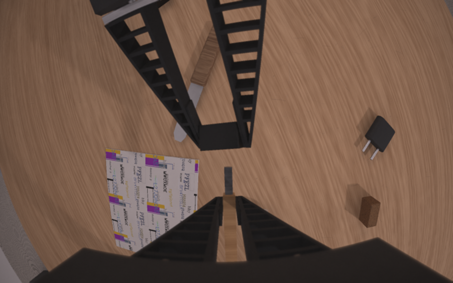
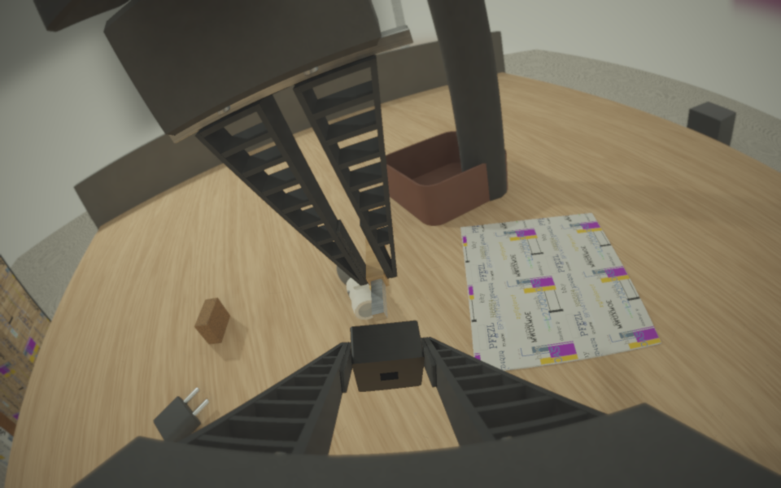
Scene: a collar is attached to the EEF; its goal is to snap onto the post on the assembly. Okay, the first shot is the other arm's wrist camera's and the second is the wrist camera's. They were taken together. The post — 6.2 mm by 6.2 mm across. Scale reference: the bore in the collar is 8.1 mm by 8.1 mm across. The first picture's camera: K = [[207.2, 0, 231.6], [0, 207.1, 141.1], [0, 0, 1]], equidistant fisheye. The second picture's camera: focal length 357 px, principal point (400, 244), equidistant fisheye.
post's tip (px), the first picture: (228, 166)
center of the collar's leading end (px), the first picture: (225, 148)
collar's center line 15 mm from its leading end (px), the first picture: (223, 129)
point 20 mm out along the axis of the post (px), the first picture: (227, 141)
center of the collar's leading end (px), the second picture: (385, 340)
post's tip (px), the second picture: (379, 316)
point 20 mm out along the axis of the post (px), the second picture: (382, 352)
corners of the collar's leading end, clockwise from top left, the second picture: (349, 326), (417, 319), (415, 352), (356, 358)
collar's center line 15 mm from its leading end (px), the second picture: (388, 368)
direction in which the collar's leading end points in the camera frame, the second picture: [-0.12, -0.68, 0.72]
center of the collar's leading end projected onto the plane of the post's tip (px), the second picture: (383, 316)
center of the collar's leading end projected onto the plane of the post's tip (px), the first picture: (225, 166)
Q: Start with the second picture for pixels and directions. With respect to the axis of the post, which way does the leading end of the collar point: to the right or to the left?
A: left
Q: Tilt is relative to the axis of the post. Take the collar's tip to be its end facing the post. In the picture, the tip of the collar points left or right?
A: left
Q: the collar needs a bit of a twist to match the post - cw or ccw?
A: ccw
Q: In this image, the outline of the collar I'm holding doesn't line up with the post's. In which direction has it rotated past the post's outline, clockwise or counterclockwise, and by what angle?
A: Clockwise, 17°.
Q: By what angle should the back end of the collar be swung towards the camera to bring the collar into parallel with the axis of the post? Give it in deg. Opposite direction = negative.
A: -1
